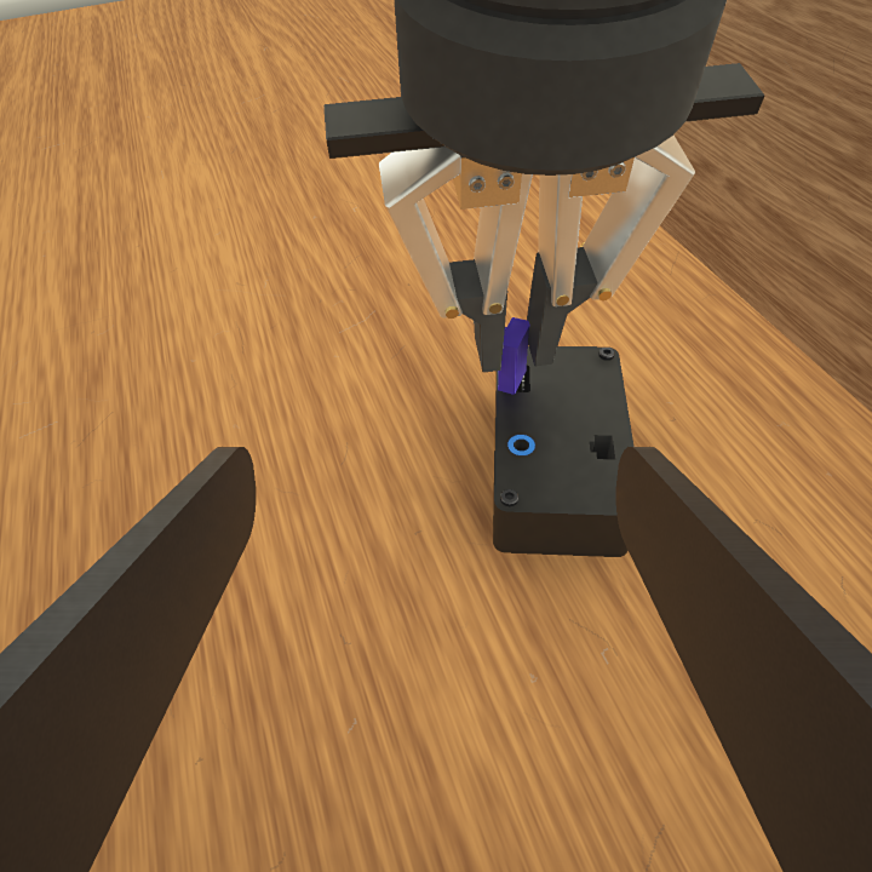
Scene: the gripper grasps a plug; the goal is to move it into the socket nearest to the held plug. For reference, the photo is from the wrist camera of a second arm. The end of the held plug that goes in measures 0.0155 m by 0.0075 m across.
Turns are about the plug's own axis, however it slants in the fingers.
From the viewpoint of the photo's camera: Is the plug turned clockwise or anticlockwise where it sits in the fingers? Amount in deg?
31.2° clockwise
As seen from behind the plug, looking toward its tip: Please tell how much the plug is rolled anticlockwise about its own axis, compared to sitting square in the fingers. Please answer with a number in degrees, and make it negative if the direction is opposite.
-31.2
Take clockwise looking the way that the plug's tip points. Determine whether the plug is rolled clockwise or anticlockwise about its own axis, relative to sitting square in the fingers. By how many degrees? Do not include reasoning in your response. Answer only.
31.2° clockwise
